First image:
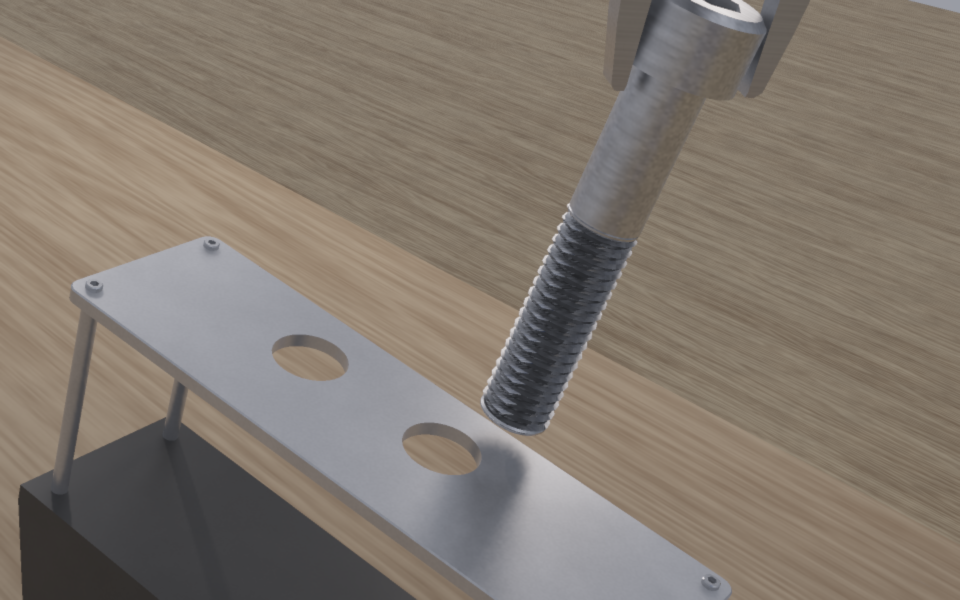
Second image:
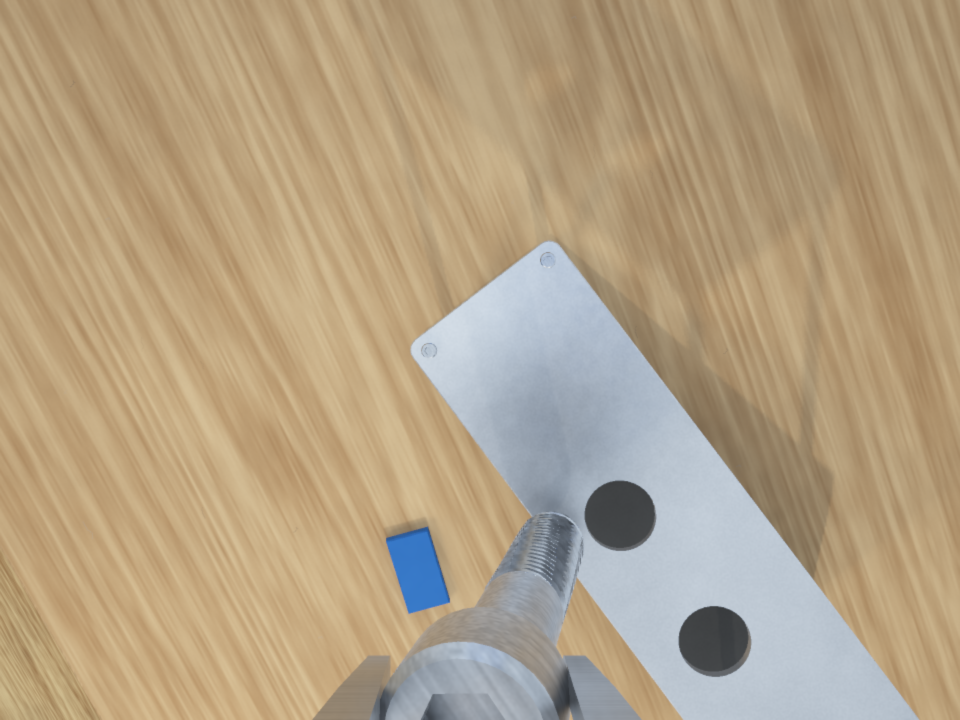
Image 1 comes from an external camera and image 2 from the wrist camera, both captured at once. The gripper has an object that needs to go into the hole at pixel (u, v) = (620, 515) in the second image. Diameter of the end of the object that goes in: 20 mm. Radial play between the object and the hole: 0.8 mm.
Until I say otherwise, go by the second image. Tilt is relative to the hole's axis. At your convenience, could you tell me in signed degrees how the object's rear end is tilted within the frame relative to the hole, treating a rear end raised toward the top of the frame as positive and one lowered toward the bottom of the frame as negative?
-2°

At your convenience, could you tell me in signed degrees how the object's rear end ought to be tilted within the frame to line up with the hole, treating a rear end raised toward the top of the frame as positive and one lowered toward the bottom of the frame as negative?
+2°

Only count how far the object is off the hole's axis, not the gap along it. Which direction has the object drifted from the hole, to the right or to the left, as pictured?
It has drifted to the left.

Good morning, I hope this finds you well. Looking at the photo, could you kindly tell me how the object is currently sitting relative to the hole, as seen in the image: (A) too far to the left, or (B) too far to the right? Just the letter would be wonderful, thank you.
A

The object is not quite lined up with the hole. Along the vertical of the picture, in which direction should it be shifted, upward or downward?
Upward

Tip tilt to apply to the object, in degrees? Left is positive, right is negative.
+6°

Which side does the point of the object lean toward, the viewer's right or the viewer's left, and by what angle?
The viewer's right, 6°
